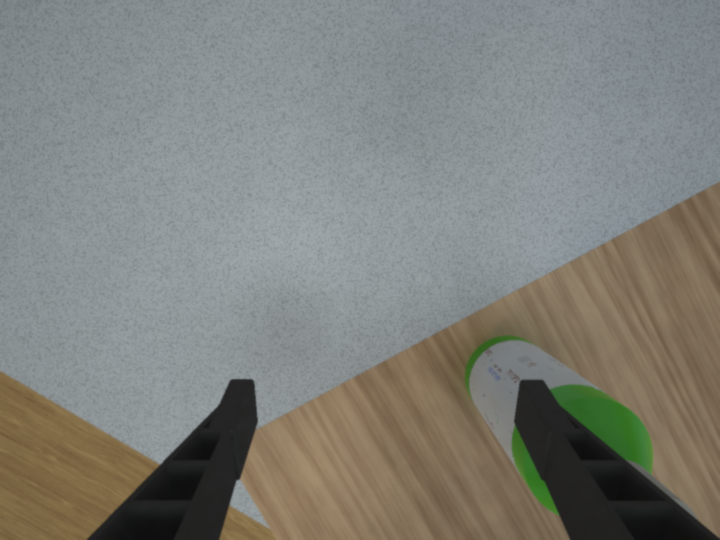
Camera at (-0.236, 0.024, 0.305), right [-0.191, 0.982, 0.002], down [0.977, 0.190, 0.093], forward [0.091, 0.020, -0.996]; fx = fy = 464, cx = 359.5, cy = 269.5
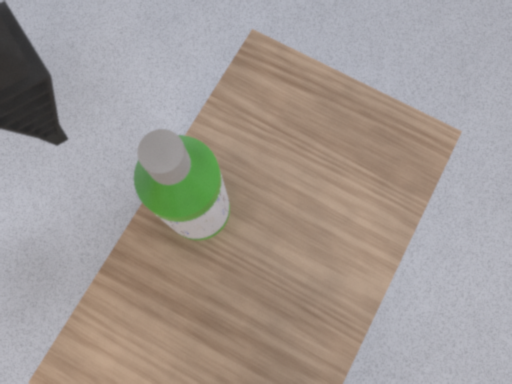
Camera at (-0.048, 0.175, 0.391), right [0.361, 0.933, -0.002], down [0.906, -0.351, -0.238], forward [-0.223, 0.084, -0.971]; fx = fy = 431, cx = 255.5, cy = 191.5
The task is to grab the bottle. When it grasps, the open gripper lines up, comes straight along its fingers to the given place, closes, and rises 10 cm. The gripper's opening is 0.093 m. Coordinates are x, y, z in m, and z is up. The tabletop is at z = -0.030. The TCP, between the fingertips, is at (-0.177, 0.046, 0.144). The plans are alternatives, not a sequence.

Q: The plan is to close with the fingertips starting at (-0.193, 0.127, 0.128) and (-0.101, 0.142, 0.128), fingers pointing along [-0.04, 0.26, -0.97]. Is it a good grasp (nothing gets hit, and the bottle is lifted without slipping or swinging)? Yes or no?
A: No

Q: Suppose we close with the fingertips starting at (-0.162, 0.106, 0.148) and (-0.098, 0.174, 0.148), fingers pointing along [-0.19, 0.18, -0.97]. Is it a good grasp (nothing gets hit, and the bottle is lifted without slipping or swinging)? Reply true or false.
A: false

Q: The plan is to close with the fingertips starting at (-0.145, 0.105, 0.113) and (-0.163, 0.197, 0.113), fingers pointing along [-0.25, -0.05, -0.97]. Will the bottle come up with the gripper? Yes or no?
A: Yes
